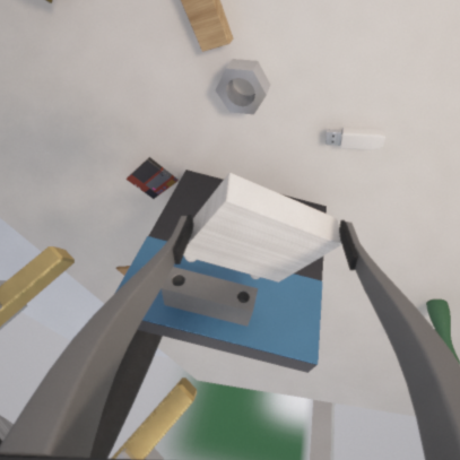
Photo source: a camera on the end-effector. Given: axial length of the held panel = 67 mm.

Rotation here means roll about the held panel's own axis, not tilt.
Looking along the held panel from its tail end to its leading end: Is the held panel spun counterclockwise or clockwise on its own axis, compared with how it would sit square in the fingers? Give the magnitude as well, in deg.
counterclockwise, 1 degree
